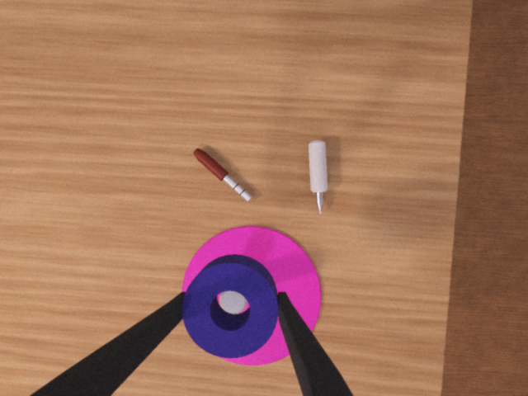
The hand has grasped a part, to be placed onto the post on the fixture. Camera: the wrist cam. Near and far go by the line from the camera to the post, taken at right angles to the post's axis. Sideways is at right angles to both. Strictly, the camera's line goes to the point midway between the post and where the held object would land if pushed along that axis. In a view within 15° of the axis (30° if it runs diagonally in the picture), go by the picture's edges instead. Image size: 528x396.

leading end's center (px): (234, 296)
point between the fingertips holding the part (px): (233, 301)
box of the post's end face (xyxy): [221, 289, 244, 313]
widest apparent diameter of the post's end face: 24 px
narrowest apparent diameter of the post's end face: 23 px
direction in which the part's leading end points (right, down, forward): [0.03, -0.03, 1.00]
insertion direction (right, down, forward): [0.04, -0.01, 1.00]
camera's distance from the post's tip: 22.7 cm
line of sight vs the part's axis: 21 degrees
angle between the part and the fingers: 2 degrees
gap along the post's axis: 39.7 mm
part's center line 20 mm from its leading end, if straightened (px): (229, 309)
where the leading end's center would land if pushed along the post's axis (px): (242, 277)
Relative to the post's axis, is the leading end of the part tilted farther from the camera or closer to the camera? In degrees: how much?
closer, 1 degree
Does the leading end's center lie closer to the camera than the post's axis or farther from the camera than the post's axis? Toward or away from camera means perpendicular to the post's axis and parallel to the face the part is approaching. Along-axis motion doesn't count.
closer
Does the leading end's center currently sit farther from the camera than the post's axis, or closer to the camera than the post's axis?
closer
